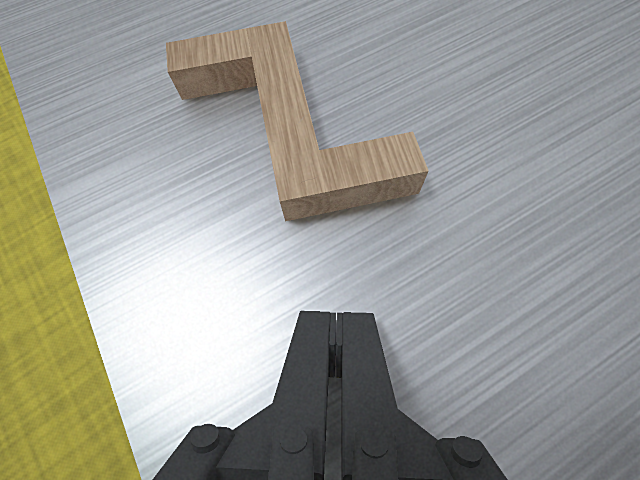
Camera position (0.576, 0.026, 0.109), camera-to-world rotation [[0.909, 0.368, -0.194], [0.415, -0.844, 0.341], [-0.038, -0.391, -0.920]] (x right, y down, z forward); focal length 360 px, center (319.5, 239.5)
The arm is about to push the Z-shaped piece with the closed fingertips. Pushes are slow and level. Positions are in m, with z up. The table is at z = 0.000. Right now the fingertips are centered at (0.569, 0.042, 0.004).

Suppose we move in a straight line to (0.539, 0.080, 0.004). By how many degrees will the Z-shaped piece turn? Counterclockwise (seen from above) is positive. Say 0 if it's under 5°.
0

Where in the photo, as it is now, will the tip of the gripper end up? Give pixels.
(300, 185)

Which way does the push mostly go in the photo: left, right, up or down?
up

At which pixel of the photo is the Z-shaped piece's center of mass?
(285, 114)
